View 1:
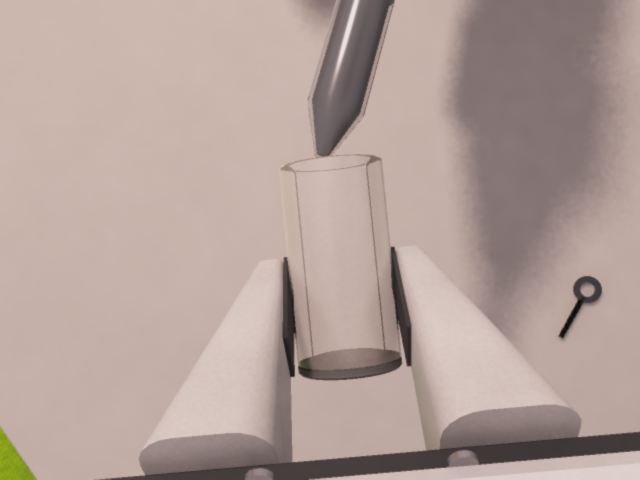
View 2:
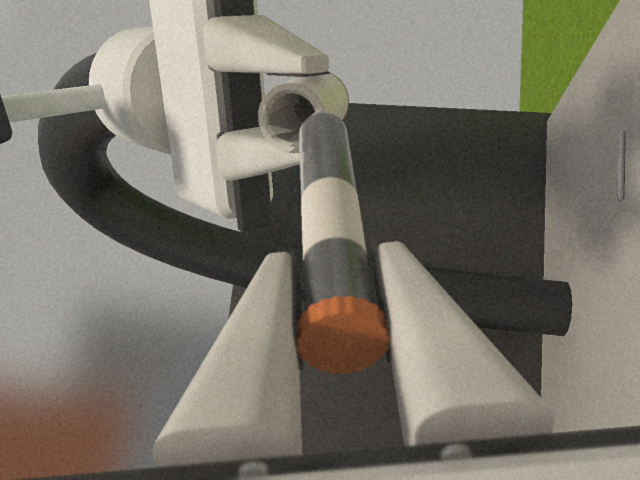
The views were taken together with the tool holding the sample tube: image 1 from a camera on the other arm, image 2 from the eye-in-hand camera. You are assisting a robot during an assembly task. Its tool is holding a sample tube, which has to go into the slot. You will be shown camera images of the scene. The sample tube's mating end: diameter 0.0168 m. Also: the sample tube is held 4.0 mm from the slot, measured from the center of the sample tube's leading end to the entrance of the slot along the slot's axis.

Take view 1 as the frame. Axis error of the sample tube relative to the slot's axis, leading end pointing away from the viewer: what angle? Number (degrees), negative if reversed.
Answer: -13.6
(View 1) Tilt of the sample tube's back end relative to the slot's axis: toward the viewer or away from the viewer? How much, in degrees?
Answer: 13.6° away
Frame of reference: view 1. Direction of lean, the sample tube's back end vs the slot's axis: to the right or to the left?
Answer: Right
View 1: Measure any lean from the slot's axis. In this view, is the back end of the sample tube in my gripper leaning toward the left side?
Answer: No
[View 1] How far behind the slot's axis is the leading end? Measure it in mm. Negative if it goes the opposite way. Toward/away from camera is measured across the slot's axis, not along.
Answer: 12.6
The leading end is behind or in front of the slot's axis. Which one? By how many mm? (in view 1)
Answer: 12.6 mm behind
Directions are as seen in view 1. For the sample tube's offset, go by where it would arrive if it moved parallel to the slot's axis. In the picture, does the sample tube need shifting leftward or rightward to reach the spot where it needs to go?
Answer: It needs shifting rightward.
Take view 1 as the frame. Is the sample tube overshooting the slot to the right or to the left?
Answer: left
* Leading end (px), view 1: (321, 156)
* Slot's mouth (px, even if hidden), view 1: (330, 163)
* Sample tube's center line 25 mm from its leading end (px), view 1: (344, 78)
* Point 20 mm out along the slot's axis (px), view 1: (322, 86)
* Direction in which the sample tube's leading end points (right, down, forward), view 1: [-0.26, 0.94, -0.23]
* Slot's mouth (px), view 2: (291, 118)
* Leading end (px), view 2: (321, 114)
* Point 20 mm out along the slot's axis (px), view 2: (276, 128)
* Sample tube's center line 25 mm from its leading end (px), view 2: (324, 149)
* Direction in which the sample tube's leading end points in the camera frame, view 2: [-0.04, -0.64, 0.77]
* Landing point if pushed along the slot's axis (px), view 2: (323, 112)
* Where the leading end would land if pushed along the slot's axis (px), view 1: (323, 171)
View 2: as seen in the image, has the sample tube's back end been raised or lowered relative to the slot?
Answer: it's been lowered.
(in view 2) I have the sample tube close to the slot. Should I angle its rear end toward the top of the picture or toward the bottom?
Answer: Top
